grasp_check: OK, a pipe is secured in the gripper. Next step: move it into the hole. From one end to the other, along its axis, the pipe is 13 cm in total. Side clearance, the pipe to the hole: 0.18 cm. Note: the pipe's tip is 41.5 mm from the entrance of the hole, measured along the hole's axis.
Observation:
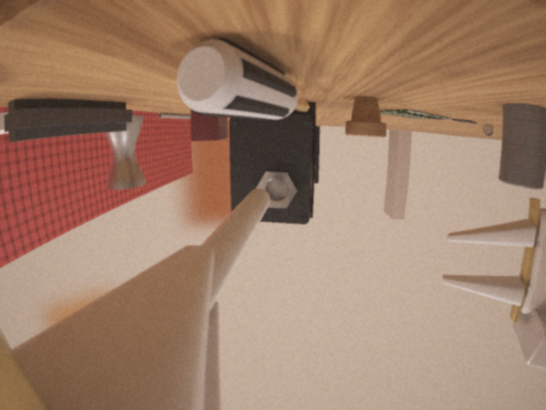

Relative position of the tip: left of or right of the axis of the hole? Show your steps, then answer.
Tip at (259, 199), hole at (276, 190)
Gap along the axis ≈ 41.5 mm
Pushed straight in, it lands at (269, 188)
Its miss has a component of 6.6 px left
Scale that way ≈ 1.12 px/mm
Offset = 6.6 / 1.12 = 5.9 mm
So: Left

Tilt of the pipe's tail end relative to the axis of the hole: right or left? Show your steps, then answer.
Tip at (259, 199)
50 mm back along its center line: (243, 220)
If it were straight, that would be at (239, 220)
The difference has a component of 3.7 px right
At about 1.7 px/mm, that's 3.7 / 1.7 = 2.2 mm
Its tail end leans asin(2.2 / 50) = 3° that way, so its tip points left
So: Right

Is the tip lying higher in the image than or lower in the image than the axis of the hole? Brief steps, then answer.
Tip at (259, 199), hole at (276, 190)
Gap along the axis ≈ 41.5 mm
Pushed straight in, it lands at (269, 188)
Its miss has a component of 1.9 px up in the image
Scale that way ≈ 1.11 px/mm
Offset = 1.9 / 1.11 = 1.7 mm
So: Higher
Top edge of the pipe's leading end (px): (259, 188)
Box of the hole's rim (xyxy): [265, 179, 287, 201]
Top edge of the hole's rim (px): (276, 178)
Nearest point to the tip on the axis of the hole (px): (266, 201)
